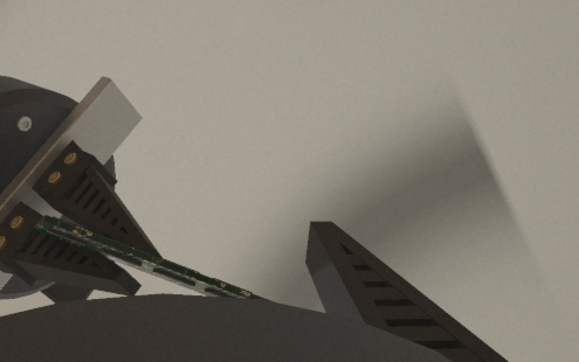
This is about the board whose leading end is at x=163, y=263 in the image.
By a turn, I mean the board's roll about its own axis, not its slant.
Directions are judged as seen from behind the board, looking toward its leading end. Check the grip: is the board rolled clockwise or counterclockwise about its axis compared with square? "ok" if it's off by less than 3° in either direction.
Clockwise
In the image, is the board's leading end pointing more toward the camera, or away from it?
Toward
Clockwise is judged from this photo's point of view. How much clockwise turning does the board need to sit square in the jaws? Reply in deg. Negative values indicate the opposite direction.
18
